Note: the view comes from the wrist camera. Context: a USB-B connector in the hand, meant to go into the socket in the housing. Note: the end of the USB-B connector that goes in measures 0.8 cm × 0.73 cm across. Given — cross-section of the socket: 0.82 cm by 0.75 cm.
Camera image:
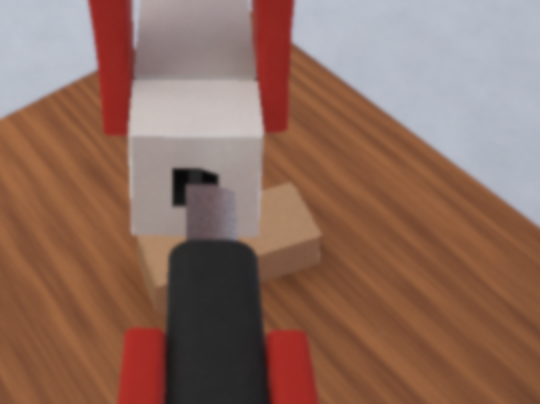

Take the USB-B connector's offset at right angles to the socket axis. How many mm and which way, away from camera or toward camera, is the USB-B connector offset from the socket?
5 mm toward the camera.
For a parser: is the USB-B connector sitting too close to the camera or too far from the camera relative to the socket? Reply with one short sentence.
It is too close to the camera.
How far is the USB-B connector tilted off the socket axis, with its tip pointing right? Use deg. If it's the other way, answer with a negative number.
0
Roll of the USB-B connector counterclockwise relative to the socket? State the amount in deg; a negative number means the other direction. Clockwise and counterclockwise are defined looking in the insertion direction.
0
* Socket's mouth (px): (195, 187)
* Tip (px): (210, 204)
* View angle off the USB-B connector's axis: 47°
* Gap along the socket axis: 8 mm
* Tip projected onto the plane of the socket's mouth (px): (209, 164)
